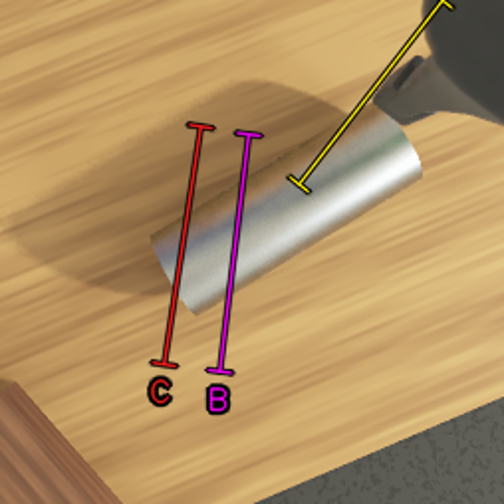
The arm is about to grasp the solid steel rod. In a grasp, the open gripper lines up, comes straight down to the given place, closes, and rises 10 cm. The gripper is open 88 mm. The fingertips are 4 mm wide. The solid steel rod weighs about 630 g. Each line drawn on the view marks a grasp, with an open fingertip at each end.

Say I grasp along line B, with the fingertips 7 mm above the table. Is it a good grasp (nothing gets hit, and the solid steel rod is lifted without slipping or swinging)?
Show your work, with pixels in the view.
Open fingertips: (219, 371) and (248, 134)
Way in: clear.
The fingers overlap it by 26 mm from their tips.
Width at the pads: 47 mm
Once gripped, the pads press on it about 25° from head-on.
Weight: about 630 g
Center of mass: (285, 207), 21 mm horizontally from the middle of where it's gripped
That's more twist than the pads can resist.
Answer: No.
